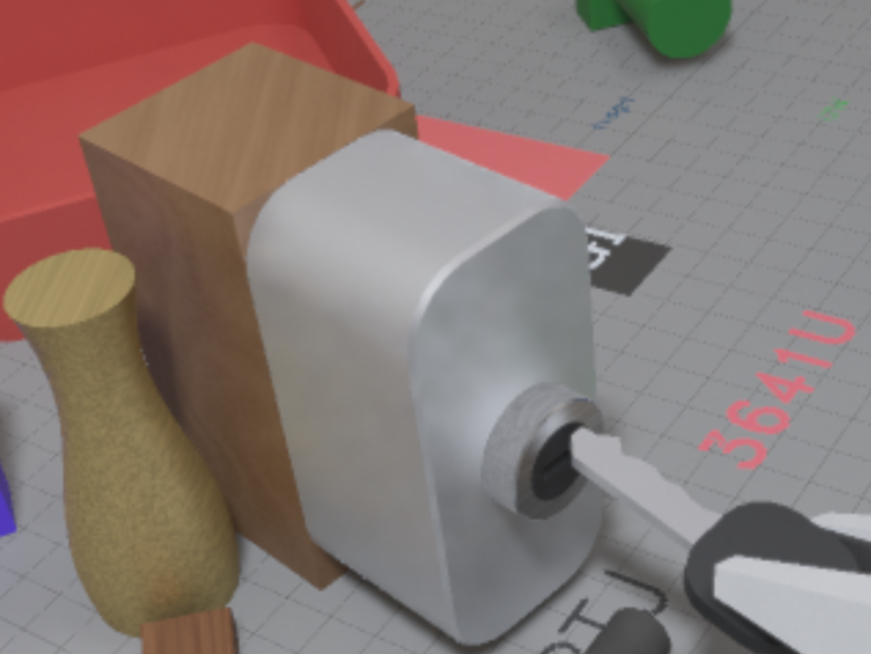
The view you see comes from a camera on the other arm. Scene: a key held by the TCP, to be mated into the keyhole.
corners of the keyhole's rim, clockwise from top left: (542, 468), (577, 441), (578, 454), (543, 481)
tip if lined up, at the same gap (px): (565, 463)
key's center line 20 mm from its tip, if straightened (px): (673, 487)
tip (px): (576, 436)
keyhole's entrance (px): (560, 461)

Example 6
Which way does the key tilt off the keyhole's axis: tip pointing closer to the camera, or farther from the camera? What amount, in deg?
10.9 degrees closer

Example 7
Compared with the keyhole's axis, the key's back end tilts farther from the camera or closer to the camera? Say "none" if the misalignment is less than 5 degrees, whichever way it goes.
farther
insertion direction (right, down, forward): [-0.67, -0.42, 0.61]
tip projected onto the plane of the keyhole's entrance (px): (571, 433)

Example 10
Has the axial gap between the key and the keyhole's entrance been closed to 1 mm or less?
yes

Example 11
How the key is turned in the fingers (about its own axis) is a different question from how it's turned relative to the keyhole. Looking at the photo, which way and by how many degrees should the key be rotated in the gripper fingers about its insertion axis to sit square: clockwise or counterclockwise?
clockwise, 23.4°

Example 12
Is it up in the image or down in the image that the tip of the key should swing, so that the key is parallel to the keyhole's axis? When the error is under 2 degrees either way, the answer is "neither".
down
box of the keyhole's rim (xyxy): [542, 441, 578, 481]

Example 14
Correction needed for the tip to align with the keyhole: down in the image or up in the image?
down

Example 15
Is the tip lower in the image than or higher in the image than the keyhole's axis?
higher
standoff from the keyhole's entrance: 0.10 cm
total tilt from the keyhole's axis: 13.2 degrees
